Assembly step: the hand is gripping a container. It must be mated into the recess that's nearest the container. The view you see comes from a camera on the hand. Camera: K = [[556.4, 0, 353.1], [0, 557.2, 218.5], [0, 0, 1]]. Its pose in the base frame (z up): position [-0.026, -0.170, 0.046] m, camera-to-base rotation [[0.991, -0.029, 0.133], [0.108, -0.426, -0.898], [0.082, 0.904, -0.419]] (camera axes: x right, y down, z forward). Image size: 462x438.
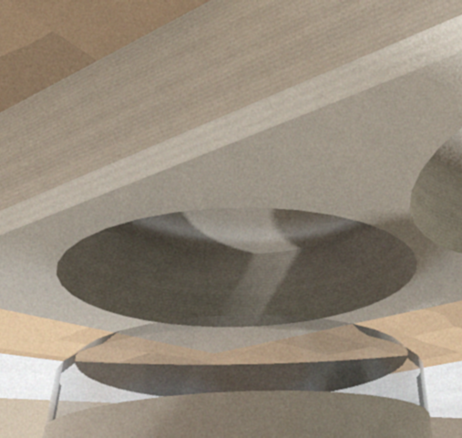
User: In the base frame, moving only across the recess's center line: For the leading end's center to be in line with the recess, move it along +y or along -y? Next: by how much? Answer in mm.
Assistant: +y, 2 mm
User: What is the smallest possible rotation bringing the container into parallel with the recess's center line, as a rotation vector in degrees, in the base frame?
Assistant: [4, 1, 0]
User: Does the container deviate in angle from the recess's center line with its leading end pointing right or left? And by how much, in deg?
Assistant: Right, 2 degrees
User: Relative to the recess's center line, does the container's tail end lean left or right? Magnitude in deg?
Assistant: Left, 2 degrees
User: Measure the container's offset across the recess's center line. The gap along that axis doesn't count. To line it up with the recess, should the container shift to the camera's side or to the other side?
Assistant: the camera's side
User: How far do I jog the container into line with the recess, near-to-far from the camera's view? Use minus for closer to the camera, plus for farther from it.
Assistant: -2 mm
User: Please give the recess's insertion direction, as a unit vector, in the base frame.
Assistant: [0.00, 0.00, -1.00]
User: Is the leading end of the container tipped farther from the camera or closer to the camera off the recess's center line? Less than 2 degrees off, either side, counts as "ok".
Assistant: Farther
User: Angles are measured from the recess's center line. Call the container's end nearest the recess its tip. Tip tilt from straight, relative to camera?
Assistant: 4° away from the camera.
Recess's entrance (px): [247, 283]
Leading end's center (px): [249, 367]
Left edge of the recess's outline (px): [64, 287]
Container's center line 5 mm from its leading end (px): [248, 401]
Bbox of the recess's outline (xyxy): [56, 207, 416, 326]
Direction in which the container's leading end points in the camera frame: [-0.06, -0.88, 0.48]
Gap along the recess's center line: 13 mm
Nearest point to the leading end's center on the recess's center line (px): [247, 365]
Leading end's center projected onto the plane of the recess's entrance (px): [249, 287]
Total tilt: 4 degrees
